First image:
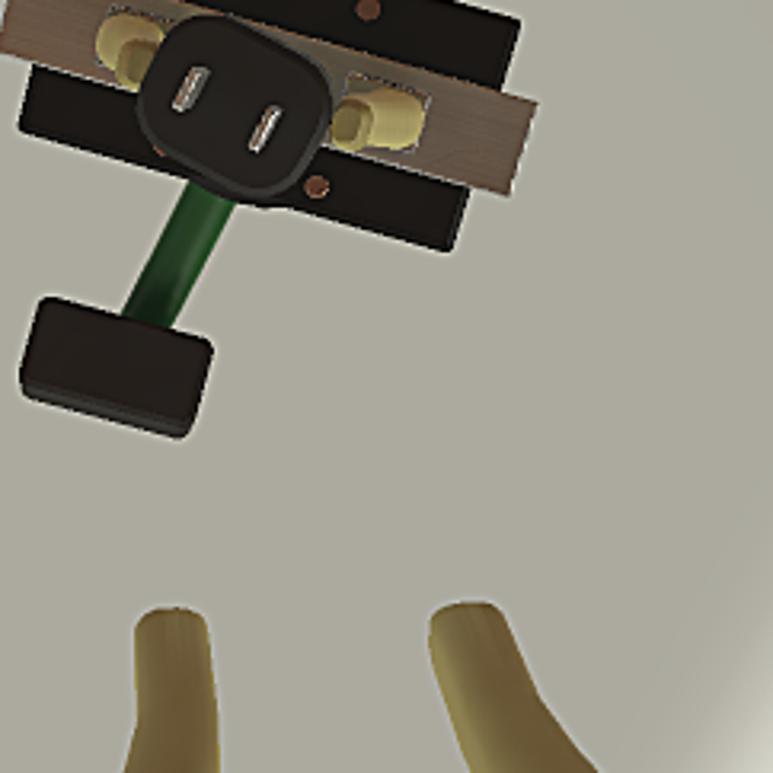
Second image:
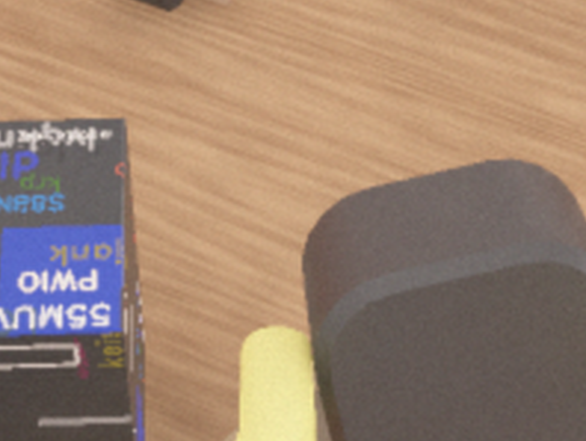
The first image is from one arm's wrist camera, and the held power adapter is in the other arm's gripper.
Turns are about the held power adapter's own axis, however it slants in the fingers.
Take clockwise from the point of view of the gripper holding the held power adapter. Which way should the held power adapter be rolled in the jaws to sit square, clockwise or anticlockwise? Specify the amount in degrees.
clockwise, 12°
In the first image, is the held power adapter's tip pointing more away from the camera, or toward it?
toward
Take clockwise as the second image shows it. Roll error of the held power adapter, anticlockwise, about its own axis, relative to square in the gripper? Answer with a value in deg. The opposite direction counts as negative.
12
